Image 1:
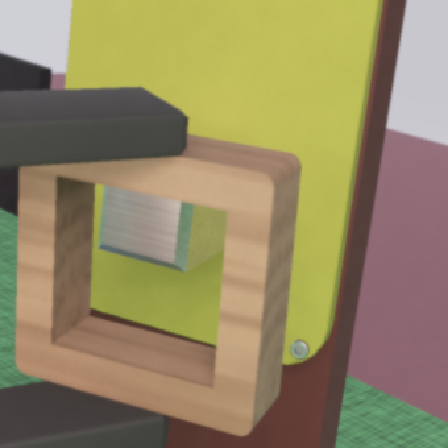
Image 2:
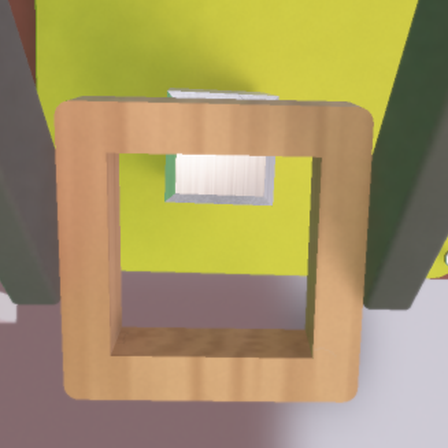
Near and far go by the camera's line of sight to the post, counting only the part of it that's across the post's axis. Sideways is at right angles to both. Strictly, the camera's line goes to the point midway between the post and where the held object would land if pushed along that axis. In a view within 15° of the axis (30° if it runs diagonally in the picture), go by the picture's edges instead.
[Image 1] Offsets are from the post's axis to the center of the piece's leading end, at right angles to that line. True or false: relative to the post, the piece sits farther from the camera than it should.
False

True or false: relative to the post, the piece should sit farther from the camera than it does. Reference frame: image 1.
True

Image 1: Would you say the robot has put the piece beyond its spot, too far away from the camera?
No

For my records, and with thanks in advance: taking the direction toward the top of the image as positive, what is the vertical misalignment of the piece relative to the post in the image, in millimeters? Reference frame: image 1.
-9.3 mm

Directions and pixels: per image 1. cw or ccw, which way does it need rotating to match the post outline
cw

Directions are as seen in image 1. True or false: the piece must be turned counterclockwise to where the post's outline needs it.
False

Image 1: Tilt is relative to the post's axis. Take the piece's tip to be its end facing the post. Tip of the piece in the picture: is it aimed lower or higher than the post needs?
higher

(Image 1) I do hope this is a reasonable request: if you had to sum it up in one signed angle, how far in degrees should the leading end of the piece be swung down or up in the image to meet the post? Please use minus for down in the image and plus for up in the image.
-3.5°

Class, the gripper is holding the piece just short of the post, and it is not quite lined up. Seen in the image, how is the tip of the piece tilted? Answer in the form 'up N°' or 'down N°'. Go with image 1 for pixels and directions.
up 3.5°
